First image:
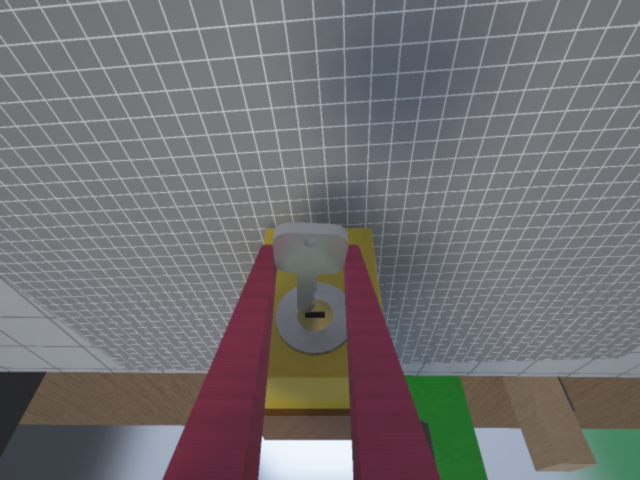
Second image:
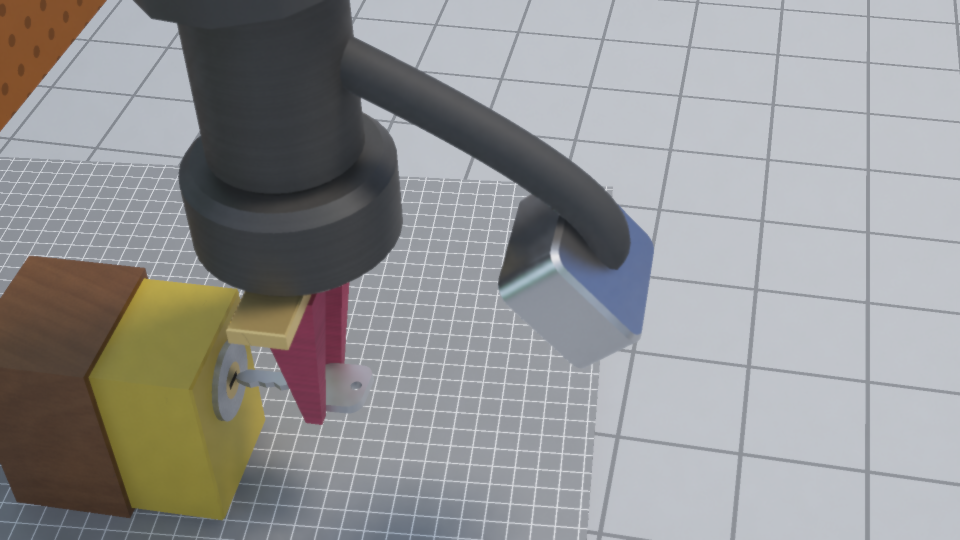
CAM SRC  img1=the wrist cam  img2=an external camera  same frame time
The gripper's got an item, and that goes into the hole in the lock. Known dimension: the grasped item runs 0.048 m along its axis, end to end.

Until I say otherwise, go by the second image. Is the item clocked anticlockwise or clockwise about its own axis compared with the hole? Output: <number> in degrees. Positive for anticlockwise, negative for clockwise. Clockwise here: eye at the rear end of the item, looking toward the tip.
0

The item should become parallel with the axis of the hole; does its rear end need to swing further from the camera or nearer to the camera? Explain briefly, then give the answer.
If it were straight, the item would be seen about 71° from end-on
It's seen about 64° from end-on
Its rear end leans 71 - 64 = 7° nearer to the camera, so its tip points further from the camera
Answer: further

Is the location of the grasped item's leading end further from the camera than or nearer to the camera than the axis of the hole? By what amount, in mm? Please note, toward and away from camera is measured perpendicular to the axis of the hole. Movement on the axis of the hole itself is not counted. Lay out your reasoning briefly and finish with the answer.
The second image: tip at (237, 378), hole at (233, 380)
The first image: tip at (306, 309), hole at (315, 314)
Let g be the gap along the axis, d the offset away from the second image's camera, and s the offset downward in the second image
s ≈ -0.9 mm
In the second image it looks 1.5 mm out along the axis: 0.94 g + 0.33 d = 1.5
In the first image it looks -2.9 mm across the axis (right is positive): -0.63 d + 0.77 s = -2.9
Solving: g = 0.4 mm, d = 3.5 mm
Answer: further, 3.5 mm

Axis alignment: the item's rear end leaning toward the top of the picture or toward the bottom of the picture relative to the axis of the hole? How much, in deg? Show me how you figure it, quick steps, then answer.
Tip at (237, 378)
30 mm back along its center line: (318, 385)
If it were straight, that would be at (321, 388)
The difference has a component of 2.1 px toward the top of the picture
At about 2.94 px/mm, that's 2.1 / 2.94 = 0.7 mm
Its rear end leans asin(0.7 / 30) = 1° that way, so its tip points toward the bottom of the picture
Answer: up, 1 degree

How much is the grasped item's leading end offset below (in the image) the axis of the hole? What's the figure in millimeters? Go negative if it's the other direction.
-0.9

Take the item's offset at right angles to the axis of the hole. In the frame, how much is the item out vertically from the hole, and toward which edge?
0.9 mm, toward the top edge
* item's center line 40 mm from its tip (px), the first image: (310, 246)
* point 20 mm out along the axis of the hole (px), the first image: (314, 282)
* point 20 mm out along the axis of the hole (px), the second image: (288, 387)
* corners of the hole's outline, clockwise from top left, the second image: (235, 370), (237, 375), (230, 390), (229, 385)
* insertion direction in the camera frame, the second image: [-0.98, -0.10, 0.16]
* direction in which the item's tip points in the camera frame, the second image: [-0.96, -0.07, 0.27]
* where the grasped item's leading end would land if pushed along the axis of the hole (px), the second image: (236, 377)
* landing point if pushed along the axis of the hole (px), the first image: (306, 309)
